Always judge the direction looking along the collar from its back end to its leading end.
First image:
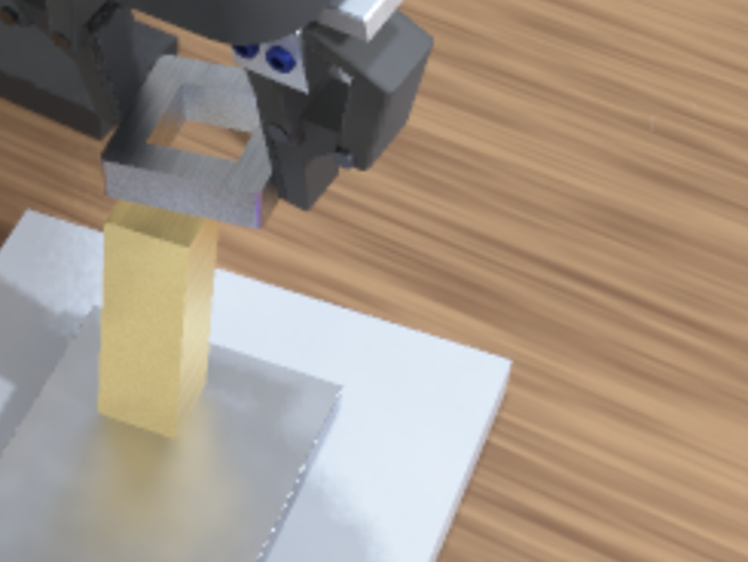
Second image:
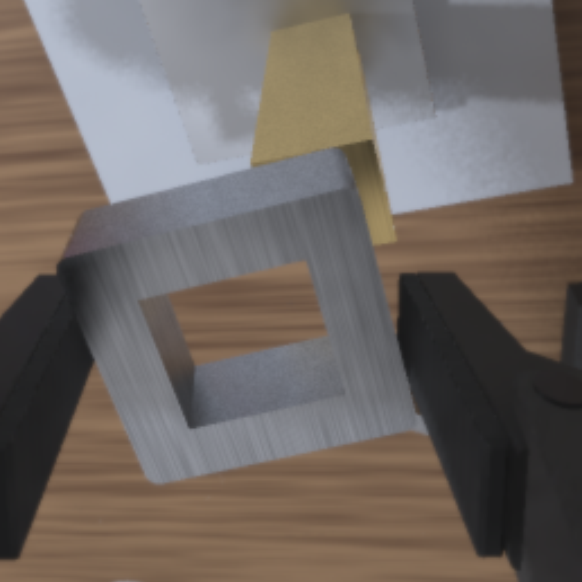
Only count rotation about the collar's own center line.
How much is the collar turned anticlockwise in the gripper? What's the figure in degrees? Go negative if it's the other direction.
15
